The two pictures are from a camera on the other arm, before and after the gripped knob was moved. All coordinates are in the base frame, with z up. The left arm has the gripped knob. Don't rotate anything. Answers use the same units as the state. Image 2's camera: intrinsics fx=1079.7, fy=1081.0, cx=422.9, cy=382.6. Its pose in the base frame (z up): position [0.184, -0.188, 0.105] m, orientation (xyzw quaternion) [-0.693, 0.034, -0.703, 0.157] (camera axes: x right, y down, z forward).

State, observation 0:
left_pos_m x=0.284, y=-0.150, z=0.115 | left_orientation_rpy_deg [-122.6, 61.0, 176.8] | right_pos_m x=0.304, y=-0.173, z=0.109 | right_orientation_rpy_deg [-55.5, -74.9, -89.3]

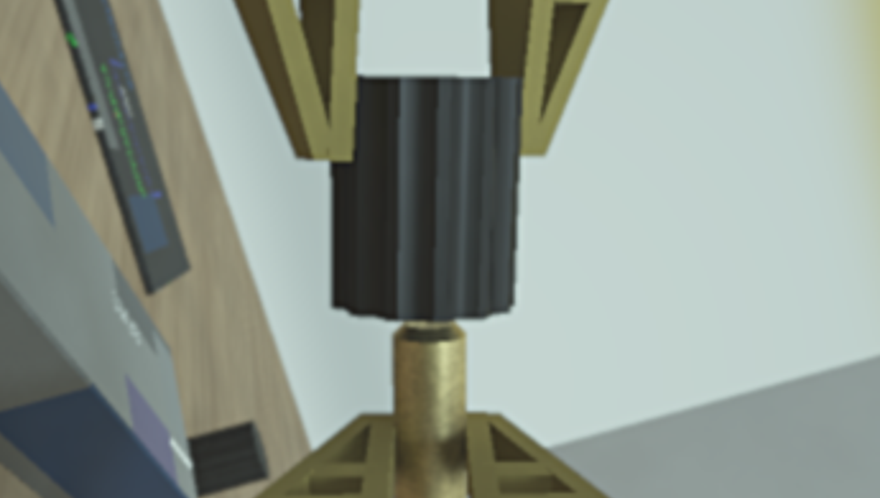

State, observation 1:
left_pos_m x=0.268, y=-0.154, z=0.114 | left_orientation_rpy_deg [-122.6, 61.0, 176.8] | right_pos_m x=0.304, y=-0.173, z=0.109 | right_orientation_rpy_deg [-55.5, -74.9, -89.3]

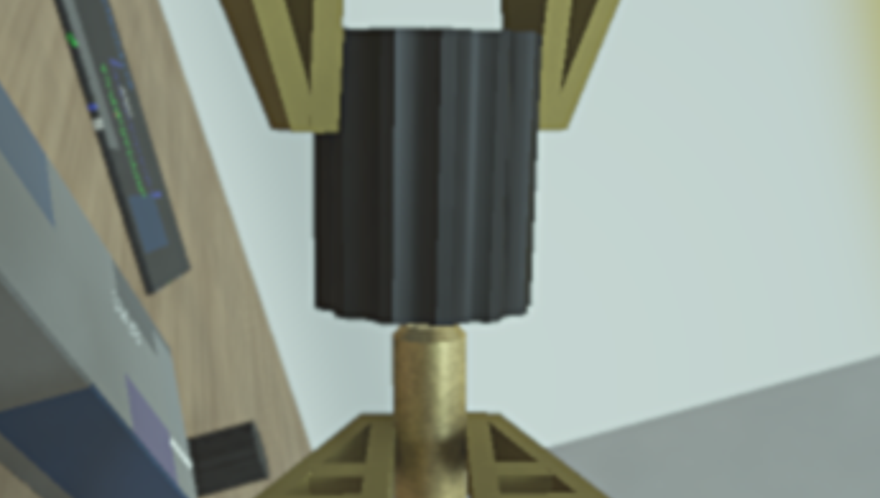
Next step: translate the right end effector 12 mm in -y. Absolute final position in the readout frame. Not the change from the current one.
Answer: x=0.304, y=-0.185, z=0.109
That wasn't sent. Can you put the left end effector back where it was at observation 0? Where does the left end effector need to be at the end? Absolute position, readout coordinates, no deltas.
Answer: x=0.284, y=-0.150, z=0.115
